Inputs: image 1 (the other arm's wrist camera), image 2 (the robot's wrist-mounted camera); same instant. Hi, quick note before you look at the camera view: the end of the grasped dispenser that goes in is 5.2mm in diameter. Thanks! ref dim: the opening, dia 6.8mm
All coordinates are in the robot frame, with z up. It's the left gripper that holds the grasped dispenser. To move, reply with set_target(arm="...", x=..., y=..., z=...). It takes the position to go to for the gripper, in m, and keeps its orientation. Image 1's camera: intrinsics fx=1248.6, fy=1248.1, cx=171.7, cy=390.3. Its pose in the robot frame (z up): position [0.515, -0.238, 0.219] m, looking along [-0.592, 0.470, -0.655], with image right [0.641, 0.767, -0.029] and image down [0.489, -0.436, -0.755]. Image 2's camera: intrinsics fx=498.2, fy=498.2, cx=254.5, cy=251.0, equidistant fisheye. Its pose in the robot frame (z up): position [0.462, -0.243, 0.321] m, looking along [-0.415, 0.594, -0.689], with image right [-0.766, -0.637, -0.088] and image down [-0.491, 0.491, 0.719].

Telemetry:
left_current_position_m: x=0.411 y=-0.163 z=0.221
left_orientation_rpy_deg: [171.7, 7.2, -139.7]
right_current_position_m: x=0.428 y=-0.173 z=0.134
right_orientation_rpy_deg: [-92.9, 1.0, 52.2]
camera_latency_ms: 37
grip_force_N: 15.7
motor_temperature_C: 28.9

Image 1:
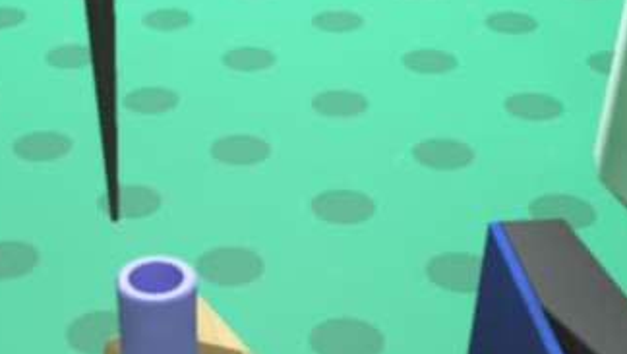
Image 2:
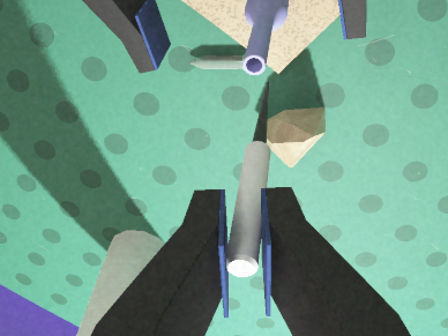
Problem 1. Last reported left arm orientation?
[171.7, 7.2, -139.7]
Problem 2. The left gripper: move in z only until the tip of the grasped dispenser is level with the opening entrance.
set_target(arm="left", x=0.411, y=-0.163, z=0.217)
